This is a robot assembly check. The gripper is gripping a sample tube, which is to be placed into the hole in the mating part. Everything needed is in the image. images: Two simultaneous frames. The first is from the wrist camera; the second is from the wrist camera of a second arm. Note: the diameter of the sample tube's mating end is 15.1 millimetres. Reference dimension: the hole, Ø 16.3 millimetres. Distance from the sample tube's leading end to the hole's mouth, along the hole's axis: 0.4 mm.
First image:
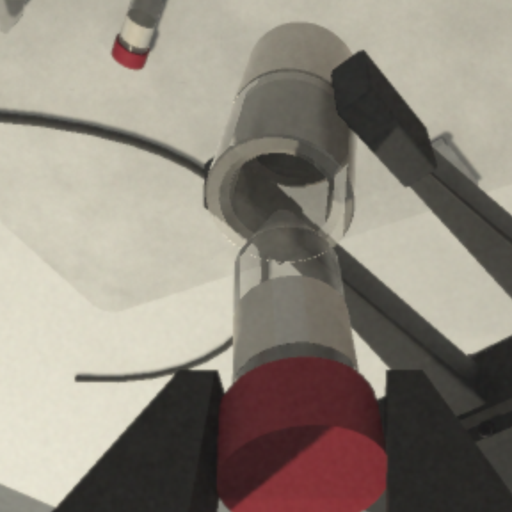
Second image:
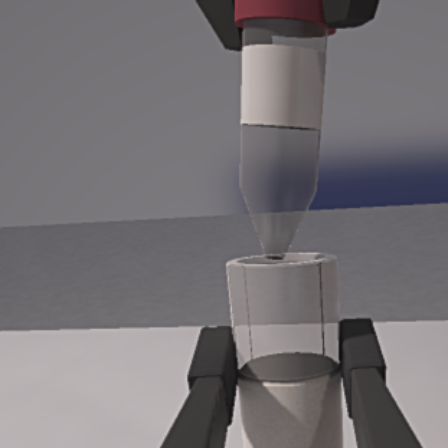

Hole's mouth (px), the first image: (280, 204)
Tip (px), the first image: (283, 219)
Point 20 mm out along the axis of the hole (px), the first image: (265, 284)
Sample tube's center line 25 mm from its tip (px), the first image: (291, 323)
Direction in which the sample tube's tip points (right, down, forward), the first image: [-0.14, -0.66, 0.74]
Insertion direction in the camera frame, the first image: [0.00, -0.67, 0.74]
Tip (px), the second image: (275, 258)
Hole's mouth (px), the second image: (281, 258)
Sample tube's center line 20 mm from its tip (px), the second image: (279, 153)
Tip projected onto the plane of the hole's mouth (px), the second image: (275, 260)
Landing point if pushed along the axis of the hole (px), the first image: (283, 218)

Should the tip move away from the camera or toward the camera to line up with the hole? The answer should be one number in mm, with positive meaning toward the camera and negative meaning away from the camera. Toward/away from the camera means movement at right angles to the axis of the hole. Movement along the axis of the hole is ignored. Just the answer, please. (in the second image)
-2.2

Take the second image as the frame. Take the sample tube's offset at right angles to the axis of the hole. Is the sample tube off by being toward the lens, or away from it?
Toward the lens, 2.2 mm.

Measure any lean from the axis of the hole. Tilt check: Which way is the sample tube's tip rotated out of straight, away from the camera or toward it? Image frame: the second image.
The tip is rotated 5° away from the camera.

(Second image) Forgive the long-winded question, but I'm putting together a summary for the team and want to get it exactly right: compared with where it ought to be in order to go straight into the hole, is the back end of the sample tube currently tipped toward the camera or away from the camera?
Toward

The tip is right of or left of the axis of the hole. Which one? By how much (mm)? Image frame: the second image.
1.4 mm left

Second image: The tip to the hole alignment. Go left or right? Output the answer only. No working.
Right

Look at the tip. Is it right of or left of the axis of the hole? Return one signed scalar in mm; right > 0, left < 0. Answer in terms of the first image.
0.8

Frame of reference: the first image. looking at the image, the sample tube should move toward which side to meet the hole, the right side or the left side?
the left side
